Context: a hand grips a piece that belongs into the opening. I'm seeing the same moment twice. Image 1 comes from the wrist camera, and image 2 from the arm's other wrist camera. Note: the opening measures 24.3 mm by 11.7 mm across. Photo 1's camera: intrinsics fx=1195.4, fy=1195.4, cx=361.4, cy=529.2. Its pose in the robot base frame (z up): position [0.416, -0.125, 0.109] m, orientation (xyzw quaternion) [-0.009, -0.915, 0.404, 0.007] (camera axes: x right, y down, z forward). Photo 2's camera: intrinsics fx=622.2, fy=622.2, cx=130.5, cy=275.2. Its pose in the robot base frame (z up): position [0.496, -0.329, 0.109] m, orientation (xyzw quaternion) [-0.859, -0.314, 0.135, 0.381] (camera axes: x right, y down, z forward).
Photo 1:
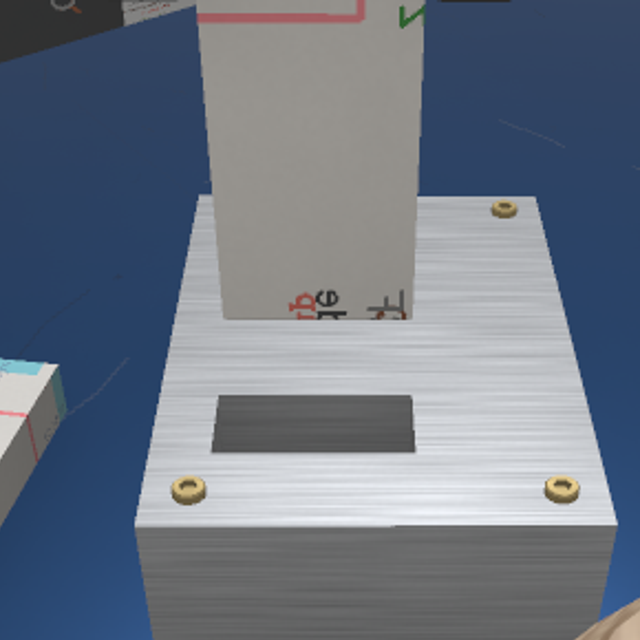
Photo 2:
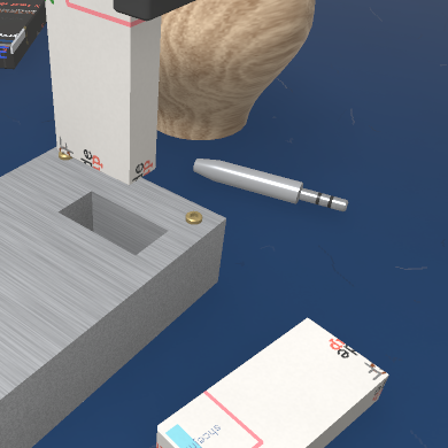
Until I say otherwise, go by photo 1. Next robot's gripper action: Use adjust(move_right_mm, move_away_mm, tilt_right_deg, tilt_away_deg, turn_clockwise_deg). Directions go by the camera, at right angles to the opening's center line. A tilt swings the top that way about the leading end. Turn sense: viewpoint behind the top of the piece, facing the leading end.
adjust(-0.8, -1.0, 0, 0, 0)
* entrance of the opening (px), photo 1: (314, 423)
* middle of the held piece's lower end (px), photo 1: (318, 302)
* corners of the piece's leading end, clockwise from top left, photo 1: (232, 285), (405, 285), (407, 319), (228, 320)
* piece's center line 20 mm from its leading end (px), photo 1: (314, 132)
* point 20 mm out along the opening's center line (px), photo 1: (310, 279)
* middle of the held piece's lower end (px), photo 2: (105, 161)
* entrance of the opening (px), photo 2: (112, 221)
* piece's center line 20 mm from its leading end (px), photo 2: (103, 72)
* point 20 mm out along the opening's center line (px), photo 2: (110, 146)
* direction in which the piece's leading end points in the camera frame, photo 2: [-0.01, 0.74, 0.67]
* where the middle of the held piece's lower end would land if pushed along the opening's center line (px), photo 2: (106, 221)
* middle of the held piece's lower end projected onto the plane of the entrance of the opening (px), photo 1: (321, 418)
